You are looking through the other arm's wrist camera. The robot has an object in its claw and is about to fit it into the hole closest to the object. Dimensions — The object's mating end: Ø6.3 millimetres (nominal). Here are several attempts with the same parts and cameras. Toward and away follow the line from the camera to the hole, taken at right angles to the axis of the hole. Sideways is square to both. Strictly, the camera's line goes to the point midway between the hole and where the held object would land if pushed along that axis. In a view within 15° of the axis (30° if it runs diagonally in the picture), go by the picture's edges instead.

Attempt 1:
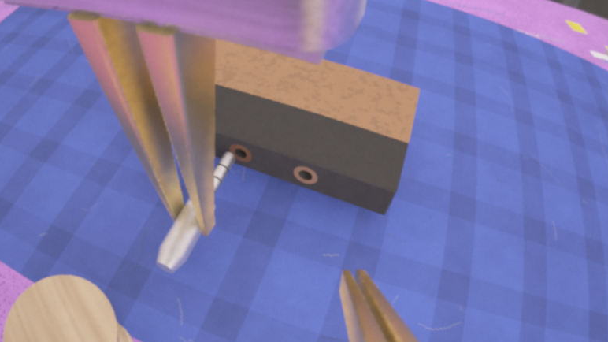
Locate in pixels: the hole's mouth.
[240, 153]
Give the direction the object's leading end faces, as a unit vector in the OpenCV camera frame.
[0.39, -0.74, 0.55]

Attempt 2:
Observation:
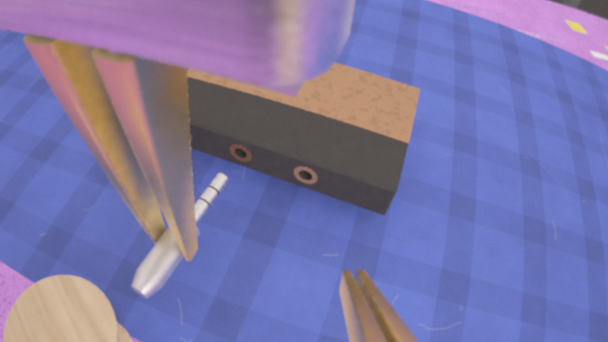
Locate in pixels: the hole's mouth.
[240, 153]
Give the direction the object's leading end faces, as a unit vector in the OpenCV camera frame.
[0.49, -0.70, 0.51]

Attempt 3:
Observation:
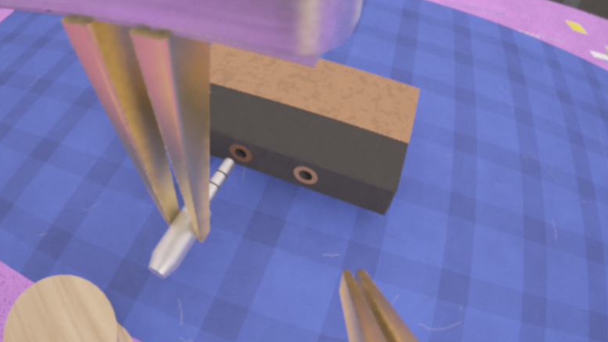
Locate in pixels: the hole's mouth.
[240, 153]
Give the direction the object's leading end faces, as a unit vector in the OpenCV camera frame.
[0.45, -0.72, 0.53]

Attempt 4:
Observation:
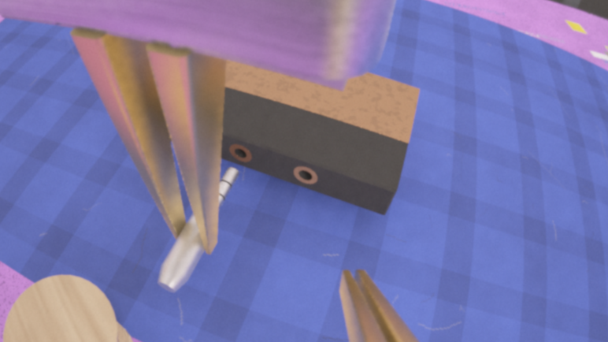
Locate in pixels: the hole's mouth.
[240, 153]
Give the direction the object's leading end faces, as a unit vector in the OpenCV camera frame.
[0.40, -0.73, 0.55]

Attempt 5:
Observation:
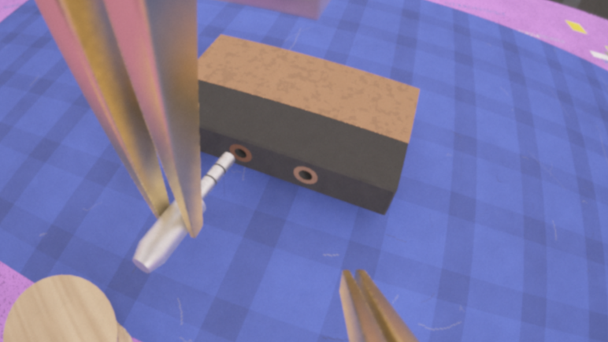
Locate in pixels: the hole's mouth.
[240, 153]
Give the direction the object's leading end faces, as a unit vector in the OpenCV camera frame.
[0.48, -0.65, 0.59]
